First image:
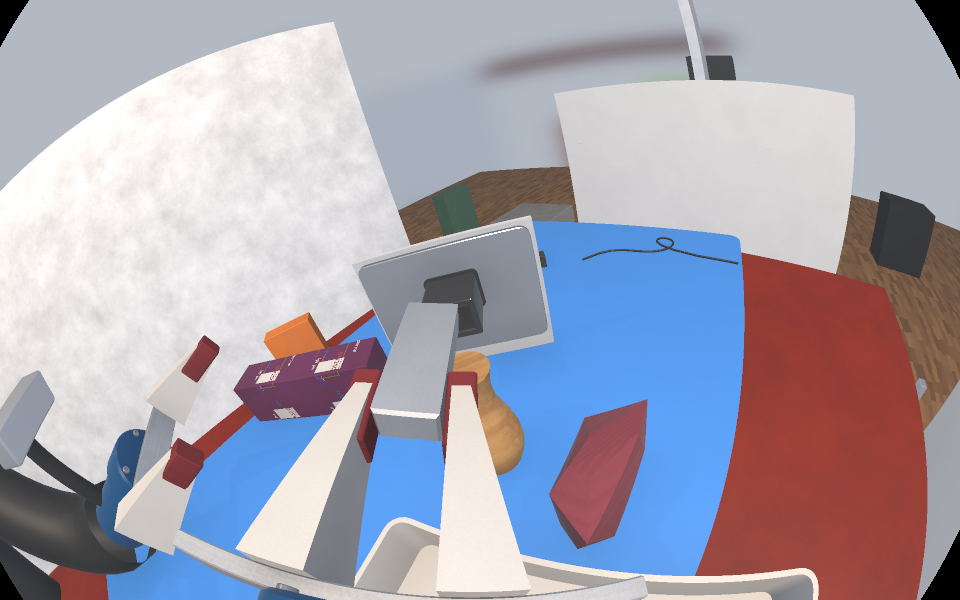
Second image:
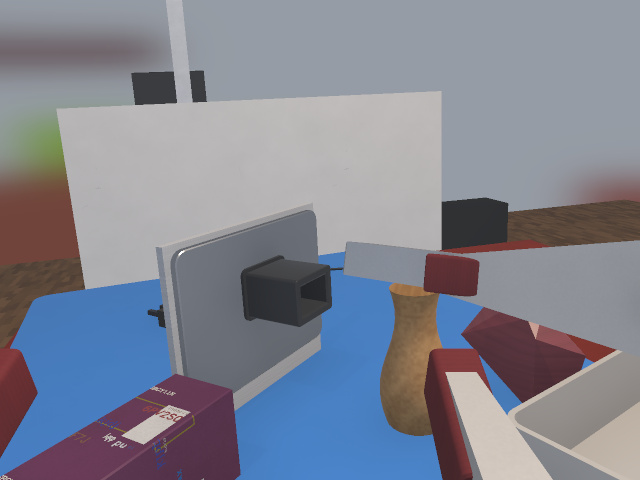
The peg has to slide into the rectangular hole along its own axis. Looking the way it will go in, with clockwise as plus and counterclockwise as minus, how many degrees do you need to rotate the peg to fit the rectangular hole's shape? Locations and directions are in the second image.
-15°
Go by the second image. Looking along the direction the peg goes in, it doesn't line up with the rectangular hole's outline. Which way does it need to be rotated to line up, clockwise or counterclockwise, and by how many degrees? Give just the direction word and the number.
counterclockwise 15
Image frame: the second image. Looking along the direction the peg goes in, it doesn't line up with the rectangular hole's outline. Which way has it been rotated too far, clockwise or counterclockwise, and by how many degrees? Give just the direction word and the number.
clockwise 15
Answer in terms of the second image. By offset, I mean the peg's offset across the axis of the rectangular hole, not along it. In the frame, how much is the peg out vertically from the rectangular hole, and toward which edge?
21 mm, toward the top edge
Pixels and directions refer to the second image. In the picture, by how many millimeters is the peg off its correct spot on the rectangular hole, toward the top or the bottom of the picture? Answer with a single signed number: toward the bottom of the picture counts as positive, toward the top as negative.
-21 mm
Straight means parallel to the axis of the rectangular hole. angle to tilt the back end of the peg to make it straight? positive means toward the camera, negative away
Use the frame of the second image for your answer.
-2°
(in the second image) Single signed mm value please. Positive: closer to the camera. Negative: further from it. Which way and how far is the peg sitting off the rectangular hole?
7
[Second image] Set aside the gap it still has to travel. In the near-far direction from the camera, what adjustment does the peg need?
Move it farther from the camera.
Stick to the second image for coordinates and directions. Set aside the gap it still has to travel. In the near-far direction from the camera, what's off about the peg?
It's too near the camera.
